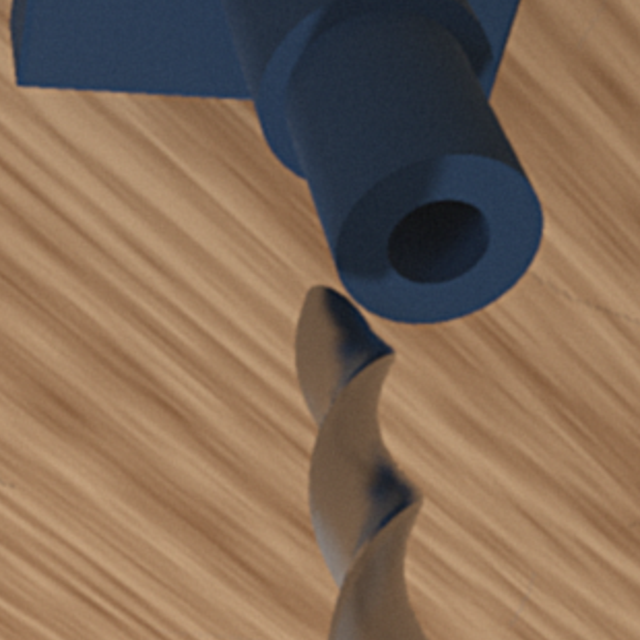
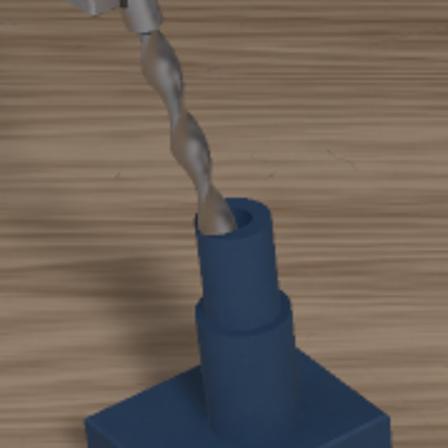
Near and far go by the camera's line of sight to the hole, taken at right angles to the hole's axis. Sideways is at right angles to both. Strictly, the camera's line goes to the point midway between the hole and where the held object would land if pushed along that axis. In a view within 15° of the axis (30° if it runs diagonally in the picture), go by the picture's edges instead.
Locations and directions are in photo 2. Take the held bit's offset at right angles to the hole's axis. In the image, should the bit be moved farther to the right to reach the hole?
Yes

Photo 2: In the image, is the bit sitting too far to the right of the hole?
No

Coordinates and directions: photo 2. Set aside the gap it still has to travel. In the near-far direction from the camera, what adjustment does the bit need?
Move it farther from the camera.

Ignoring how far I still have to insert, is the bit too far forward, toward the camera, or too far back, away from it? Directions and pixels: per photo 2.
It's too far forward.

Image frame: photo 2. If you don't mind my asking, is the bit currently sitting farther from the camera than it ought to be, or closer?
closer

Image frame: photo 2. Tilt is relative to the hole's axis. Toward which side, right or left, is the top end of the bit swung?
left

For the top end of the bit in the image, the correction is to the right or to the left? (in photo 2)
right
